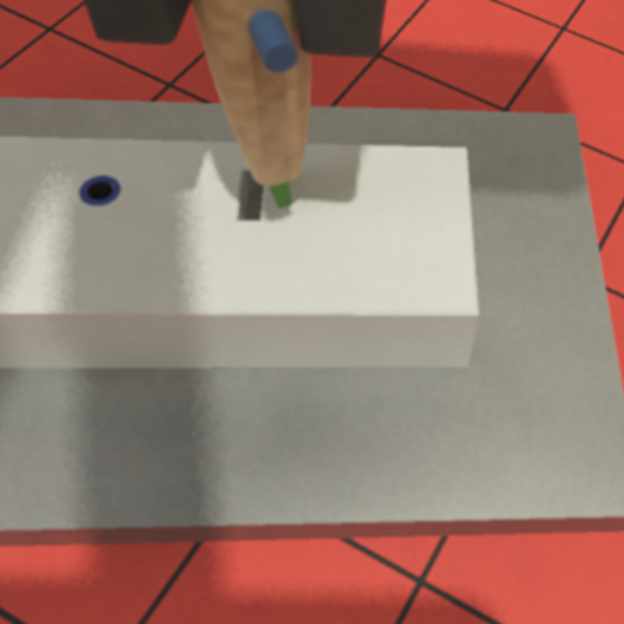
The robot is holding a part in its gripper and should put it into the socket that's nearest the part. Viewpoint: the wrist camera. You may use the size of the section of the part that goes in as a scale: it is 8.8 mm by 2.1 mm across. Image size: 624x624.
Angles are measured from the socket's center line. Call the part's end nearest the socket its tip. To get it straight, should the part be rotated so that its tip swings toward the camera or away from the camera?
Away from the camera

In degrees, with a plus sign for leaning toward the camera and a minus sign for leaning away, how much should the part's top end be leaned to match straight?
+3.0°

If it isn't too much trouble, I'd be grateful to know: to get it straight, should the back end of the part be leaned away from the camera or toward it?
Toward

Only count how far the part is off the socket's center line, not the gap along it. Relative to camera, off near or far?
Near

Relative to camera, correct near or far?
Far

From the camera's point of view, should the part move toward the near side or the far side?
Toward the far side.

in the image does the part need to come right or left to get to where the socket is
left

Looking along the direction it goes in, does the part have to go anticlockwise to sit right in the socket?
No

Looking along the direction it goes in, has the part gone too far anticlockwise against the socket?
Yes

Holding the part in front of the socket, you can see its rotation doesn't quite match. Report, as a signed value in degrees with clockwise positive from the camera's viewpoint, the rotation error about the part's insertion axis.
-21.0 degrees
